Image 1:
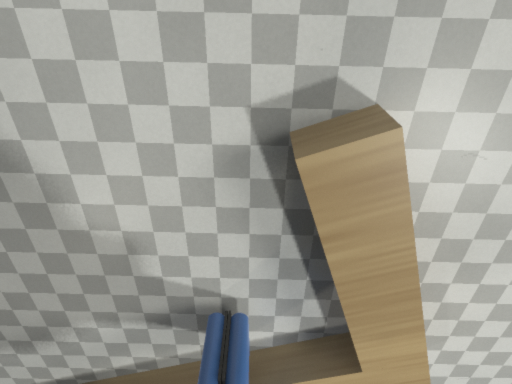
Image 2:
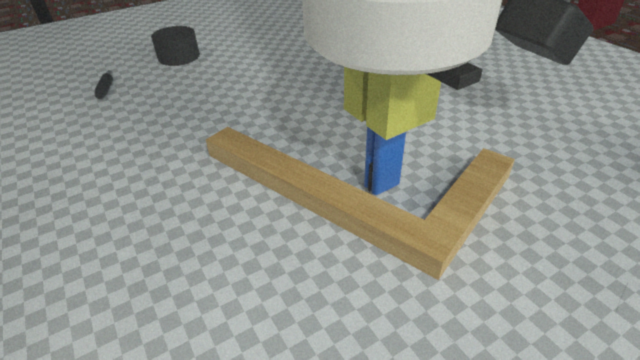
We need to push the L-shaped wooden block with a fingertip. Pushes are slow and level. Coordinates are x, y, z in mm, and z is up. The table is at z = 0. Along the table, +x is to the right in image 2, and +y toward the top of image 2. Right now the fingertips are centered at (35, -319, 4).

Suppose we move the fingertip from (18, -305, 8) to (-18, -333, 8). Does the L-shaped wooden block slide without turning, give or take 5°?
No
